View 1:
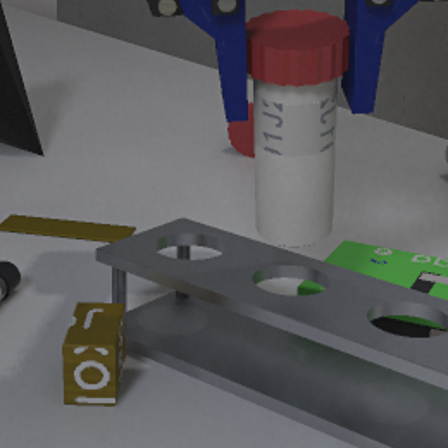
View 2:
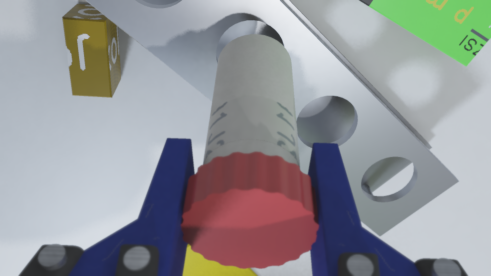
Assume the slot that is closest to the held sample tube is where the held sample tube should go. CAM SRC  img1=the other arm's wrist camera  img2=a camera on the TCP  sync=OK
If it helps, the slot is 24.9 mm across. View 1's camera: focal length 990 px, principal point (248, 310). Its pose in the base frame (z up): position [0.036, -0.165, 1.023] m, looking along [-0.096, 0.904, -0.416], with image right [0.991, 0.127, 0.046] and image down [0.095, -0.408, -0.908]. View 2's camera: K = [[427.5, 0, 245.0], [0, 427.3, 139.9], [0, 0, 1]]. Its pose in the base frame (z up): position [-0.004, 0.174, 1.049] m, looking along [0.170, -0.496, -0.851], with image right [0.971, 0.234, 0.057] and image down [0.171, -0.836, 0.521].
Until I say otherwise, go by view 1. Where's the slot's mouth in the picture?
(291, 279)
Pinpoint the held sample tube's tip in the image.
(294, 228)
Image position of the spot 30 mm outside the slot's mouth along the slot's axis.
(297, 189)
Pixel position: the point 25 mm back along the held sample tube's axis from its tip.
(294, 156)
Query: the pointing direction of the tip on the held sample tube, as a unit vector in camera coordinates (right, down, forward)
[0.02, 0.80, 0.60]
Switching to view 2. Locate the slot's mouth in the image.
(250, 54)
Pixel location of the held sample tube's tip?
(254, 65)
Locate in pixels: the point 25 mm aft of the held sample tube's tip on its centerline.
(252, 115)
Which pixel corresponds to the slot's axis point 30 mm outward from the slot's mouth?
(257, 90)
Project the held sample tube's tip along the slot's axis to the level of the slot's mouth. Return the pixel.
(251, 48)
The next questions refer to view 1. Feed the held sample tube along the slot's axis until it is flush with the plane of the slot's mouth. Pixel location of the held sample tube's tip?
(290, 276)
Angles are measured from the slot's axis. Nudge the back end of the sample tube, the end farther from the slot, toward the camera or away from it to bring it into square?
Away from it
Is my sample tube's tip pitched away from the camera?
Yes.
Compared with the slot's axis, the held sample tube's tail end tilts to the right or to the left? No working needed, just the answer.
left
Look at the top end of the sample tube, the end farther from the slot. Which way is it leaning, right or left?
Left
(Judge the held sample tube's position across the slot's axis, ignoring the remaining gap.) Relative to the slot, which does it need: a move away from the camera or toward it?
toward
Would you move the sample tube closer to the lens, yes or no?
Yes
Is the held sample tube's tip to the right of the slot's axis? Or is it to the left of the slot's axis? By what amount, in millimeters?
0.3 mm left
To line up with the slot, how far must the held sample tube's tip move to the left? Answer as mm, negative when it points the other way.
-0.3
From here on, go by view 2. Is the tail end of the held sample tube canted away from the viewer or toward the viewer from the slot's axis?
away
